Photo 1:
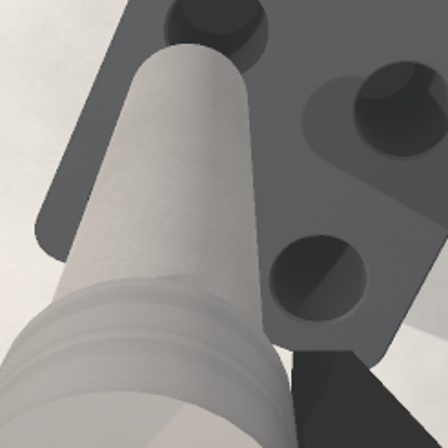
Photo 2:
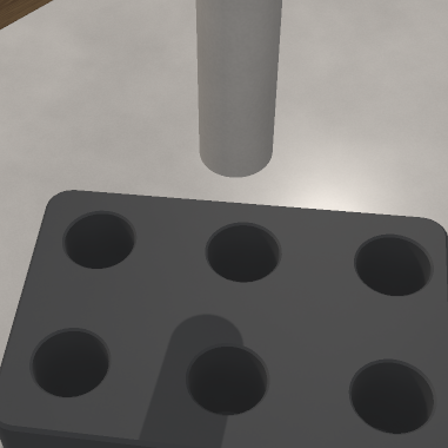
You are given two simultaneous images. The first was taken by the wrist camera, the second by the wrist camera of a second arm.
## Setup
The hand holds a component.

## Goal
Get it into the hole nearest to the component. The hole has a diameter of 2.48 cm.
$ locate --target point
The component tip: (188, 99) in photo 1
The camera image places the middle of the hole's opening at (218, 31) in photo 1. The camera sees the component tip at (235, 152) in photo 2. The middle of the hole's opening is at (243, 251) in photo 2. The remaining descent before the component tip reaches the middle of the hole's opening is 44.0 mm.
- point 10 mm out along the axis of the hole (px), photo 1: (217, 42)
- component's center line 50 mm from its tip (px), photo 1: (170, 226)
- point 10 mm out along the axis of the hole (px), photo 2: (243, 233)
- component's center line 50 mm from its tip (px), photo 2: (238, 21)
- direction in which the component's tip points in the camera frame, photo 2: [0.06, 0.59, 0.81]
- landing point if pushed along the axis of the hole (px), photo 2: (233, 241)
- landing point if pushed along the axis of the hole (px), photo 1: (197, 38)
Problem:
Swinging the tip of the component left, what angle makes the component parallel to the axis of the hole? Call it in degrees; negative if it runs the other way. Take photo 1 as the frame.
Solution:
0
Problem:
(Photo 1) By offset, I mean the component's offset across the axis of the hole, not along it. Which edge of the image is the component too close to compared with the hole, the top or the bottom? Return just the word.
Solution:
bottom
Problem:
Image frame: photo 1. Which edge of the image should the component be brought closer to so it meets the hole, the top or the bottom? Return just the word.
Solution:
top
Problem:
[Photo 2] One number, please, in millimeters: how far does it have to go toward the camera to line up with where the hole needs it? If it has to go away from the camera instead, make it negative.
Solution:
+4.2 mm
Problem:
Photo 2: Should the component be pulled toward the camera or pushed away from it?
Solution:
pulled
